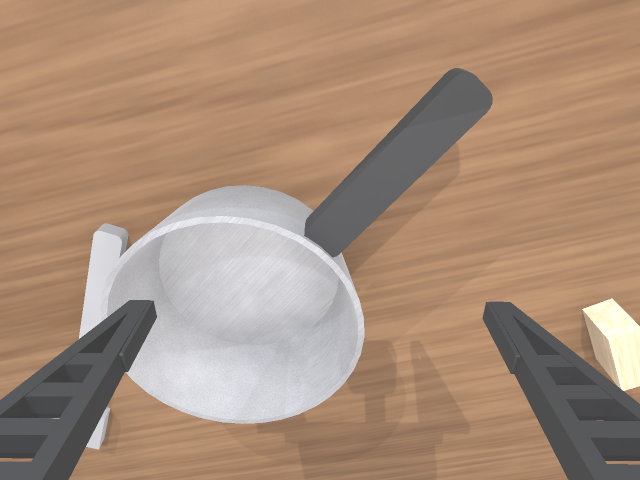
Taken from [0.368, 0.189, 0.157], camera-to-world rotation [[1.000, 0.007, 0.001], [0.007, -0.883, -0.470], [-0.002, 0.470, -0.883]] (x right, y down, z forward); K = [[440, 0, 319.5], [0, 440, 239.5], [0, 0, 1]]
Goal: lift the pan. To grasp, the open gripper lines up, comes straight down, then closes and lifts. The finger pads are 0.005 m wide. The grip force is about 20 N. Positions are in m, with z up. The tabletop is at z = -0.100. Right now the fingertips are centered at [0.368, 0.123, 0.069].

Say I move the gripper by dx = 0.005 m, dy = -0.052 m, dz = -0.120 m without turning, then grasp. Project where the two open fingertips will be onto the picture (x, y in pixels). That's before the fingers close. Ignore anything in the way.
[254, 252] and [403, 253]

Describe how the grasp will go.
It swings in the fingers, since they grip too far from its center of mass.
